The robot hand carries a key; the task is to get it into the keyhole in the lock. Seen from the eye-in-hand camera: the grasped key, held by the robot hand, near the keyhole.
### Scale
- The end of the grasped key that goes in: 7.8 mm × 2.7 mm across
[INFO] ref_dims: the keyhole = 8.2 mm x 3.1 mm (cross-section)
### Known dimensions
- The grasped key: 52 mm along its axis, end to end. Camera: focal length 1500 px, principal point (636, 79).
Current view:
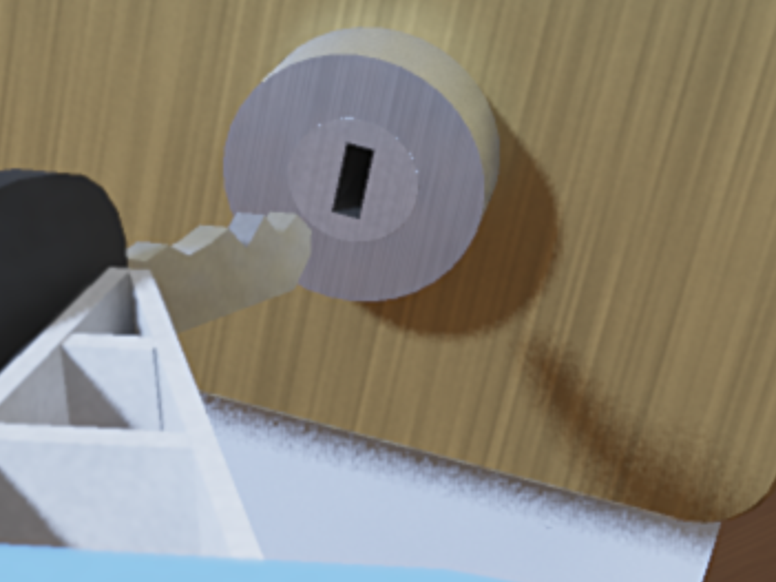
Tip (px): (297, 241)
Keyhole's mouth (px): (353, 180)
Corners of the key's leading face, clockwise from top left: (285, 227), (311, 230), (310, 255), (284, 252)
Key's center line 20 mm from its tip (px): (181, 277)
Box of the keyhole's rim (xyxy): [331, 141, 375, 219]
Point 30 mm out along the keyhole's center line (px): (264, 310)
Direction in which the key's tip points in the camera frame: [0.25, -0.04, 0.97]
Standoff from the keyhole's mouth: 17.1 mm
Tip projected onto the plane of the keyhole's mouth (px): (344, 174)
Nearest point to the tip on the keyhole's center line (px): (306, 248)
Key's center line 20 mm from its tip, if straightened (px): (226, 342)
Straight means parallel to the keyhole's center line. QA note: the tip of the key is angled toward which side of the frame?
Right
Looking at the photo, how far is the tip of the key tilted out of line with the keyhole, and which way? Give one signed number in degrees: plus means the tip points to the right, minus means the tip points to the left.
10°
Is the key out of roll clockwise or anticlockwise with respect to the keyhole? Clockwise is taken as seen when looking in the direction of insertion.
Anticlockwise
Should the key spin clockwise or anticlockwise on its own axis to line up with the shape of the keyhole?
Clockwise
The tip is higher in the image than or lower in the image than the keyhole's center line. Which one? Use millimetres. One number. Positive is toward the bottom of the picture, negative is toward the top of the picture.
-0.7
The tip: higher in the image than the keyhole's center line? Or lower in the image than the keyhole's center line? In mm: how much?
0.7 mm higher
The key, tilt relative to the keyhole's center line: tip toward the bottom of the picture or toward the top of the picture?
Down
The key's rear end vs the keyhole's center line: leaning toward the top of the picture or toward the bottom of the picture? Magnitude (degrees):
15 degrees up
